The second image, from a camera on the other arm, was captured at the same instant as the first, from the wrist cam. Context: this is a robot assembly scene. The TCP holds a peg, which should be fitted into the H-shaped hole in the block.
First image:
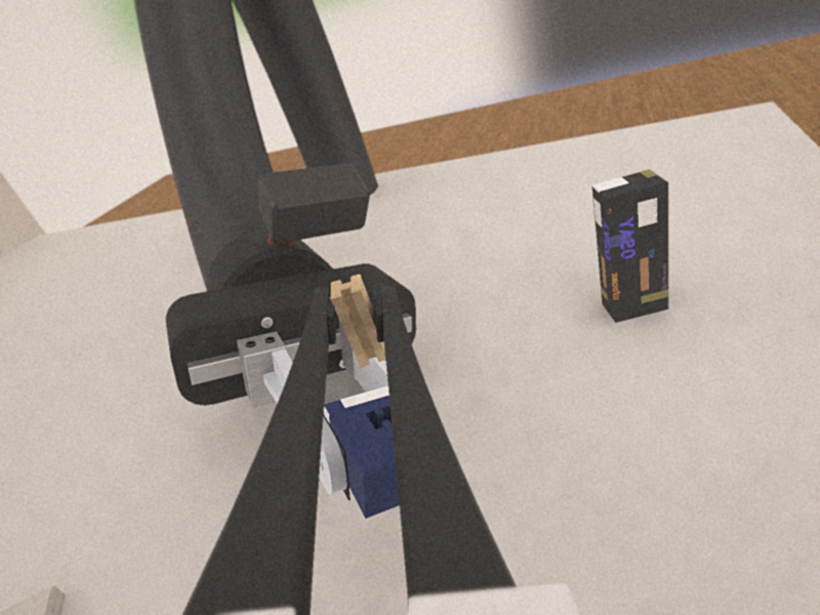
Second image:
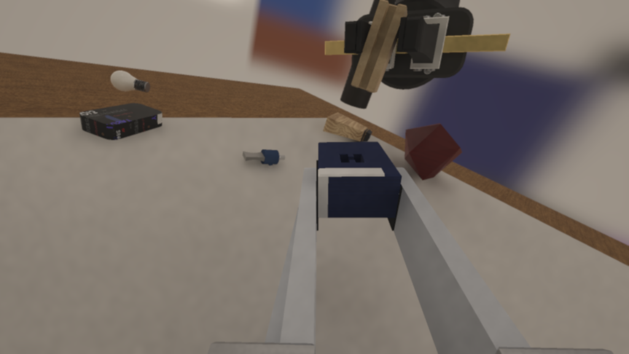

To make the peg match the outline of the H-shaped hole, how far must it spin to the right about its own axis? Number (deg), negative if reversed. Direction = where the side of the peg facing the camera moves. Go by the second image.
21

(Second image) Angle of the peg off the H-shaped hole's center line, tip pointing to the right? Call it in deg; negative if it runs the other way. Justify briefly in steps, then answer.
Tip at x=364, y=89
20 mm back along its center line: x=387, y=25
If it were straight, that would be at x=368, y=22
The difference has a component of 19.2 px to the right
At about 3.27 px/mm, that's 19.2 / 3.27 = 5.9 mm
Its back end leans asin(5.9 / 20) = 17° that way, so its tip points to the left
Answer: -17

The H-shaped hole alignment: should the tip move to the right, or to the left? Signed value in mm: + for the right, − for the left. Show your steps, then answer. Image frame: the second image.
Tip at x=364, y=89, H-shaped hole at x=351, y=157
Gap along the axis ≈ 25.1 mm
Pushed straight in, it lands at x=359, y=156
Its miss has a component of 7.3 px to the right
Scale that way ≈ 2.59 px/mm
Offset = 7.3 / 2.59 = 2.8 mm
Answer: -2.8

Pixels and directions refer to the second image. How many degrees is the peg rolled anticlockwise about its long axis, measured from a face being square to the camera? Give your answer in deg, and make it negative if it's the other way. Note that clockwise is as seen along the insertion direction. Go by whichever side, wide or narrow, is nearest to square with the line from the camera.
-10
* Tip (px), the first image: x=373, y=355
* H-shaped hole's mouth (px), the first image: x=382, y=416
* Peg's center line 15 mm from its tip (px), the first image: x=357, y=315
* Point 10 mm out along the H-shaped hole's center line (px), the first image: x=382, y=391
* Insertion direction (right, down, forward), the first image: [0.00, 0.89, 0.46]
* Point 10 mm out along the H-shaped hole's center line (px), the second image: x=353, y=132
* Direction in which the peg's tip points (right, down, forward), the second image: [-0.28, 0.86, 0.43]
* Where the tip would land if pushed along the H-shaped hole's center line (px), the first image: x=376, y=423
